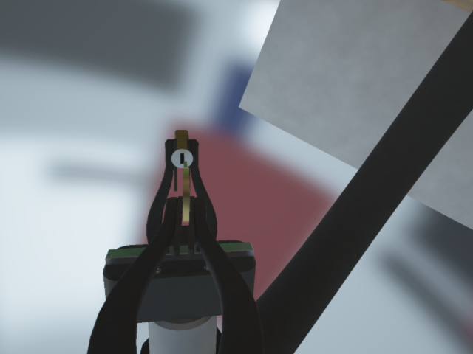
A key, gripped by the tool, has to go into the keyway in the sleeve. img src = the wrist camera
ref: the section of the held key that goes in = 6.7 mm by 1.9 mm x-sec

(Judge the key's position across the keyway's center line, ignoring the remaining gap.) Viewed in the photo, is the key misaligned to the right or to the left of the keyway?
Right
